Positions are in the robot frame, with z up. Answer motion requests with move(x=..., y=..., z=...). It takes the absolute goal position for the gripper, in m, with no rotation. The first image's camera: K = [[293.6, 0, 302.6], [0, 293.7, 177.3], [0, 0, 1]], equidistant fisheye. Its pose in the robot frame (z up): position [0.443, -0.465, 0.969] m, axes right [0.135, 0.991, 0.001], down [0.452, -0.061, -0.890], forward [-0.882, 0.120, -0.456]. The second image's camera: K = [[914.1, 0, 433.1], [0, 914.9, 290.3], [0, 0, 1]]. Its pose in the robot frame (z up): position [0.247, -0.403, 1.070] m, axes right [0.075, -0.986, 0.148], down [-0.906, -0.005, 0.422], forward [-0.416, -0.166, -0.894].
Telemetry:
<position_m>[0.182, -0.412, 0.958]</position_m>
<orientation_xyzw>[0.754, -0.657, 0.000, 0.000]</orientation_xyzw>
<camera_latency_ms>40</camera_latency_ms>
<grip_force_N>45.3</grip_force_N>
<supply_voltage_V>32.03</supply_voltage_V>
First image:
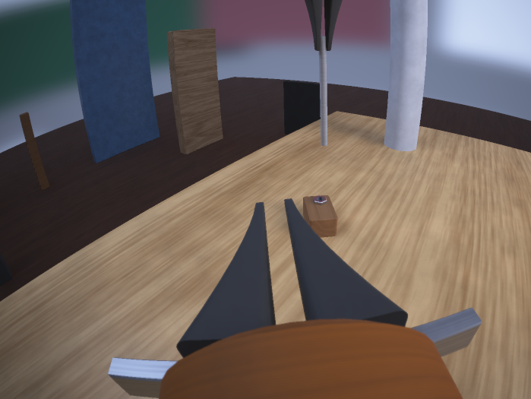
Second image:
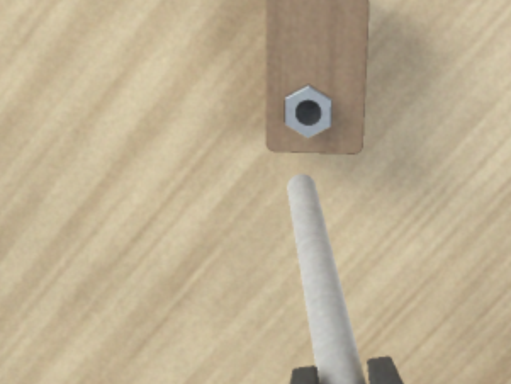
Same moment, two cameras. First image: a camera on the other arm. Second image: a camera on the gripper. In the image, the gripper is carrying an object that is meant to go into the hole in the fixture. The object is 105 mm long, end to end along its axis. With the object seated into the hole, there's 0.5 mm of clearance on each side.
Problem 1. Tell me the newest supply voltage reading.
32.03 V
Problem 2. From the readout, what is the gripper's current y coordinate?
-0.412
